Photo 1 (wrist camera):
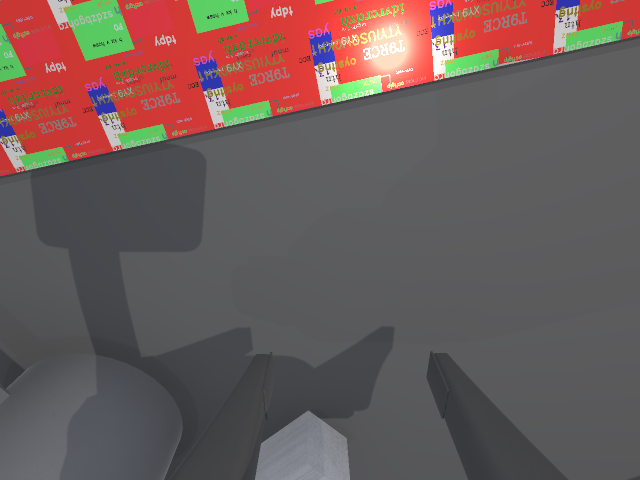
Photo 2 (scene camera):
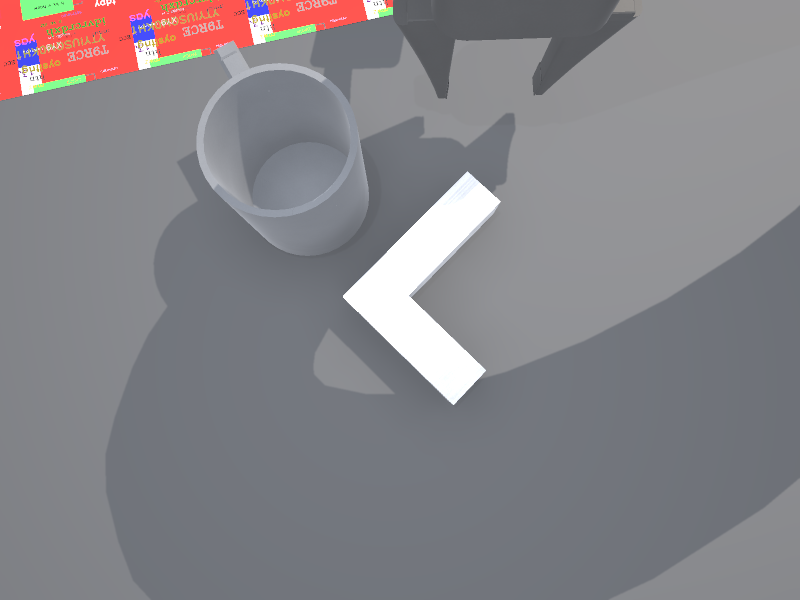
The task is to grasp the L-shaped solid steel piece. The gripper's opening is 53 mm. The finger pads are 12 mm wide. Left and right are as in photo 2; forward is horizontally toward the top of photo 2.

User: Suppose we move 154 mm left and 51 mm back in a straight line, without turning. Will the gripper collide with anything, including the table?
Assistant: Yes.
